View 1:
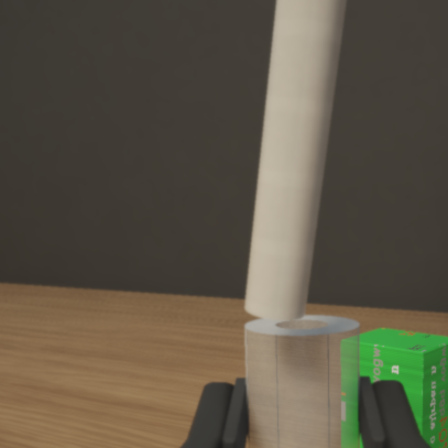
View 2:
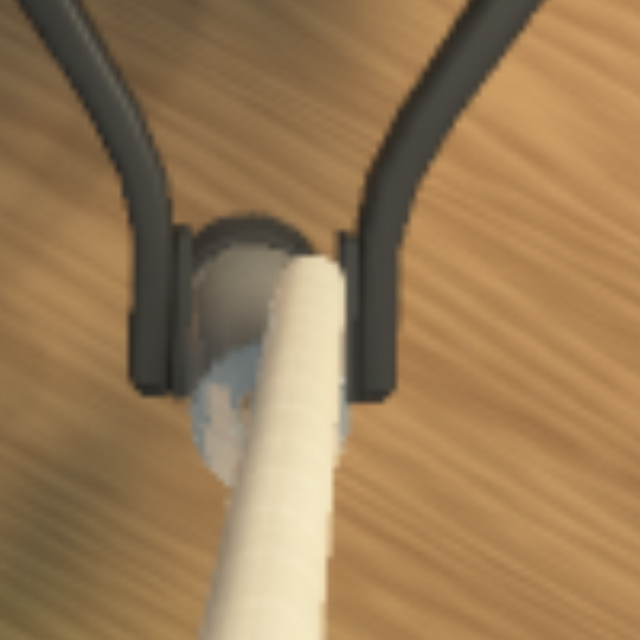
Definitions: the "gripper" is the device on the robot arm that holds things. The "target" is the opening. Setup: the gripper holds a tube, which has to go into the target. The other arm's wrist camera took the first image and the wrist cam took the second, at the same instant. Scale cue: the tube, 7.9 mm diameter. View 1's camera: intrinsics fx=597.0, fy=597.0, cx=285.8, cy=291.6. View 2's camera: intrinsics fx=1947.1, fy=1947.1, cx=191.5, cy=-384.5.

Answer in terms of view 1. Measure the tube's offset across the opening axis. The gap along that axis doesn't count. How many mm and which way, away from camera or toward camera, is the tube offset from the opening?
17.2 mm toward the camera.
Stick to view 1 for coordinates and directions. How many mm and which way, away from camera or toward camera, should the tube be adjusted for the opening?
17.2 mm away from the camera.
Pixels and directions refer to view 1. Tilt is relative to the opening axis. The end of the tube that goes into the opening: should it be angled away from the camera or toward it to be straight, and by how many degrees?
Toward the camera, 8.2°
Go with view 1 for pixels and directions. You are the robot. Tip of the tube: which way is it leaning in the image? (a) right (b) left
b
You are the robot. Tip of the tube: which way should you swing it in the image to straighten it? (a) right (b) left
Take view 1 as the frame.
a
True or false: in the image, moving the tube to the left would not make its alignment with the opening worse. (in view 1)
False
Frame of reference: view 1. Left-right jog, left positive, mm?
-3.9 mm
